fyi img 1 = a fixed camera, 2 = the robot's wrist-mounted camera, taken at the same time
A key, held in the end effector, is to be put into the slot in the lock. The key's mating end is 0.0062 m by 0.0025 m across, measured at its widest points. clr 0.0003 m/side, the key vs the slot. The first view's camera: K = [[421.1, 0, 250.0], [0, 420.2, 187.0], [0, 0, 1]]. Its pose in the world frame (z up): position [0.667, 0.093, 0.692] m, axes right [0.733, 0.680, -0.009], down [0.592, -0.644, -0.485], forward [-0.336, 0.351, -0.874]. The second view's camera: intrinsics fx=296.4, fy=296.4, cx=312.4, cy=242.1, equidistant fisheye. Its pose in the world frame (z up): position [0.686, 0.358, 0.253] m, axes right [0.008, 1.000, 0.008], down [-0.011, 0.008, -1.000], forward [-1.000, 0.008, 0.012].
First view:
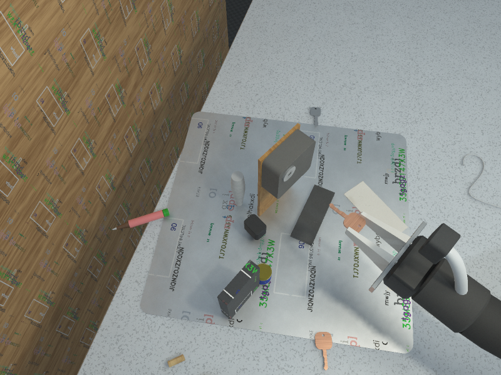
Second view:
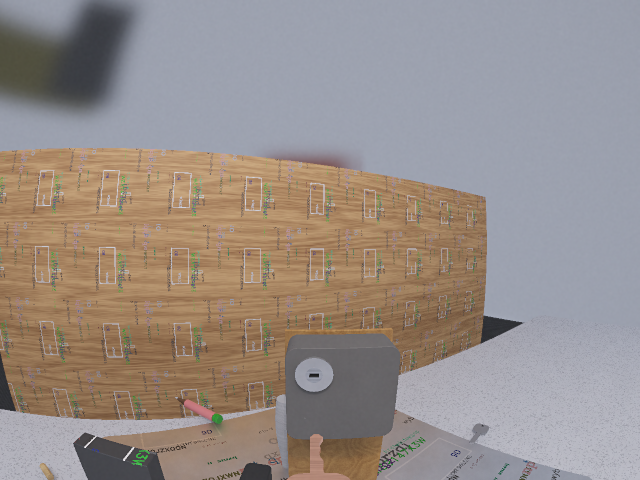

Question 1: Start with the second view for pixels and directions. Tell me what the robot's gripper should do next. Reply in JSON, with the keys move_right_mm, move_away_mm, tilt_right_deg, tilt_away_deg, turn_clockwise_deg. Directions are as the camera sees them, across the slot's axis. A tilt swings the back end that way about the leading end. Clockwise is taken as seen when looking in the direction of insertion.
{"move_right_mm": -0.1, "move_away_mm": 0.3, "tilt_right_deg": 0, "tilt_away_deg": 0, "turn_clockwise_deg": 0}
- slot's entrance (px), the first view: (289, 174)
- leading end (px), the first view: (329, 204)
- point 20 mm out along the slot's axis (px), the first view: (300, 182)
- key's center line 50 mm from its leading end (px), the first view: (358, 226)
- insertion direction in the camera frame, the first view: [-0.73, -0.59, 0.34]
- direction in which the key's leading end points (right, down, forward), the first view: [-0.73, -0.59, 0.34]
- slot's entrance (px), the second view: (314, 375)
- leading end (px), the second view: (316, 435)
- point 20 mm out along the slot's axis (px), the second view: (314, 388)
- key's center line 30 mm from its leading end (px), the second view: (317, 476)
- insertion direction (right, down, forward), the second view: [-0.01, 0.01, 1.00]
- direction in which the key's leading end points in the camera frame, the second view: [-0.01, 0.02, 1.00]
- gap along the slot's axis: 73.5 mm
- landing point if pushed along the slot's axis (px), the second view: (314, 375)
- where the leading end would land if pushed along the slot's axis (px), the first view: (289, 173)
